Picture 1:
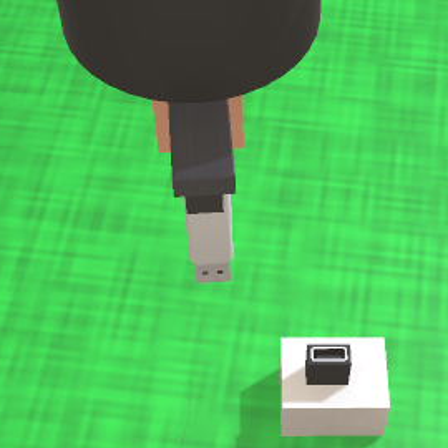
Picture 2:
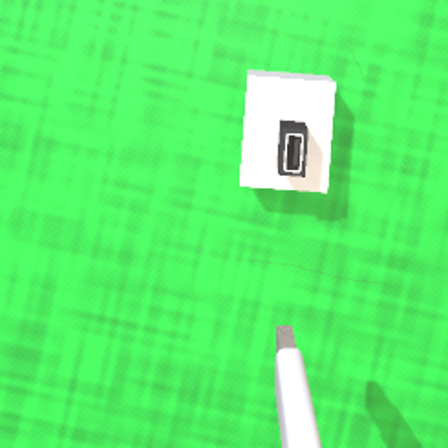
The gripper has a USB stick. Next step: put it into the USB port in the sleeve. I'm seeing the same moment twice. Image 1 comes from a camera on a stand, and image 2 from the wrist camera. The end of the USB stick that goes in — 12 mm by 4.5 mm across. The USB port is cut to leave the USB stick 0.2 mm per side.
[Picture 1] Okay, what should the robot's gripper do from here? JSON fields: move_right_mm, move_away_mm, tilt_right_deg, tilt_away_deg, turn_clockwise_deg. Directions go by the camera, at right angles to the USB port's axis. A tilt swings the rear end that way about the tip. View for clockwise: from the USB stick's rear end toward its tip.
{"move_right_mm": 43.6, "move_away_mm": -1.0, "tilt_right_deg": 0, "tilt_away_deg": 3, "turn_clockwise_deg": 4}
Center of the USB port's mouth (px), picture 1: [329, 354]
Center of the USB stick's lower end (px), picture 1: [213, 277]
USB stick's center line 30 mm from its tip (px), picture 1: [208, 220]
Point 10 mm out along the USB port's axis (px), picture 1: [330, 338]
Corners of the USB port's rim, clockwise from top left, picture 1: [313, 348], [344, 348], [345, 359], [313, 359]
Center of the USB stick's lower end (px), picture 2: [284, 346]
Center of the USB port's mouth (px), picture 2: [293, 152]
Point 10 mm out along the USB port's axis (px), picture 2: [295, 160]
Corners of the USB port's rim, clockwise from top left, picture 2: [288, 135], [301, 136], [299, 170], [285, 169]
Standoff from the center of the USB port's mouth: 43 mm
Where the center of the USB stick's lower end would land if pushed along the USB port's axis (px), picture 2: [277, 273]
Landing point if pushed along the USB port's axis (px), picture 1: [217, 349]
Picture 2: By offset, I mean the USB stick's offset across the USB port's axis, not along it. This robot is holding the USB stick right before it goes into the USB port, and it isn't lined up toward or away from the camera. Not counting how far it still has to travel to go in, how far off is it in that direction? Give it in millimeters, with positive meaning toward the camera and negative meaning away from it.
-42 mm
